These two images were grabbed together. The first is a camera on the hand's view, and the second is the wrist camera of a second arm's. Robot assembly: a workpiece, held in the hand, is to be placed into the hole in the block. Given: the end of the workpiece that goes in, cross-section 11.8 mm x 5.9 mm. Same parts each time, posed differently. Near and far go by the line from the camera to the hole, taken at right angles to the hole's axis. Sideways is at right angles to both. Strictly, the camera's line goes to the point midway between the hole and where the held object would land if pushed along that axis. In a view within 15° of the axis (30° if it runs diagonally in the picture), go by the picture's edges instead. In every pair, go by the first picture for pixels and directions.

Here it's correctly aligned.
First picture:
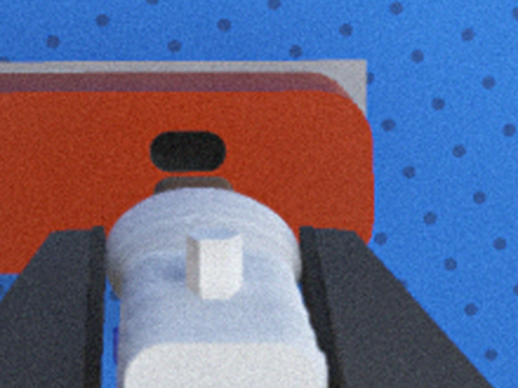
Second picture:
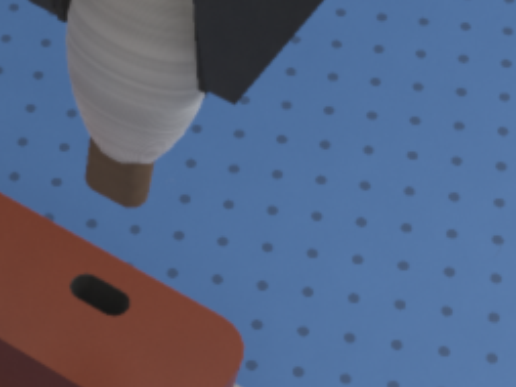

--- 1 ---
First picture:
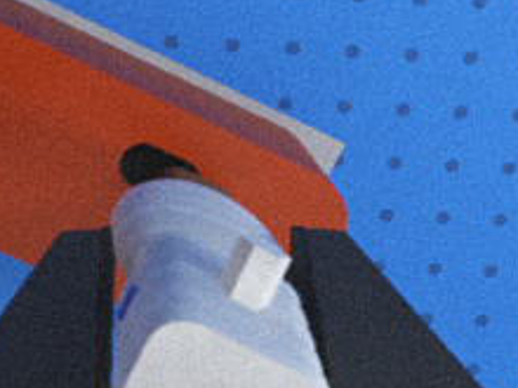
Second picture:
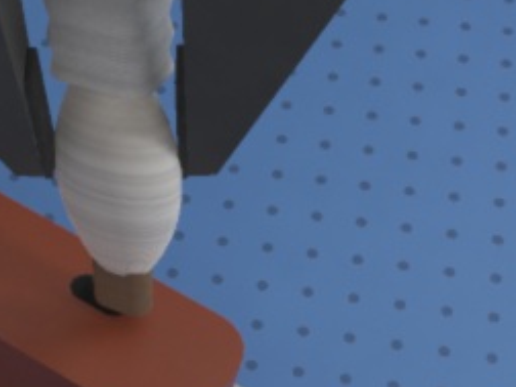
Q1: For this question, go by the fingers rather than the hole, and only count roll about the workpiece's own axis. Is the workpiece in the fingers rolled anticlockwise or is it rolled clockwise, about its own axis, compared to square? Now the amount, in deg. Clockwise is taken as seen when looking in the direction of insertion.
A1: Clockwise, 26°
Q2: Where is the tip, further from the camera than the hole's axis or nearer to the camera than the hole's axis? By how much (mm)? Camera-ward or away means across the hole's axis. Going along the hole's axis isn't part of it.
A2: Further, 4.4 mm
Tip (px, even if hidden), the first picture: (194,195)
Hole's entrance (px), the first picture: (159,173)
